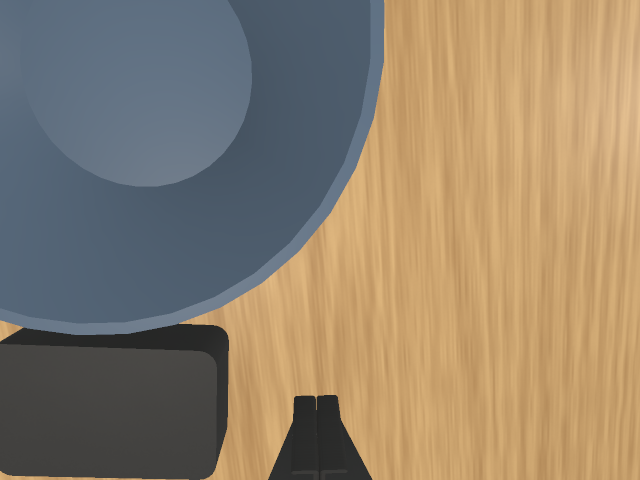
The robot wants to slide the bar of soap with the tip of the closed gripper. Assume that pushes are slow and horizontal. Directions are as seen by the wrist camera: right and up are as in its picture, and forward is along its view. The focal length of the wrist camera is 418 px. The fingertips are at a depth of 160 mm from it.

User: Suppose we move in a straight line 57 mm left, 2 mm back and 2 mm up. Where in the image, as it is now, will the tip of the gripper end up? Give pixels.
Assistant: (163, 404)

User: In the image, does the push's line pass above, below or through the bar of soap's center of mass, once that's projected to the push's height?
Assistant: Through it

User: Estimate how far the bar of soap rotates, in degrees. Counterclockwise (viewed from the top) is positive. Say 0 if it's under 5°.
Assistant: 0
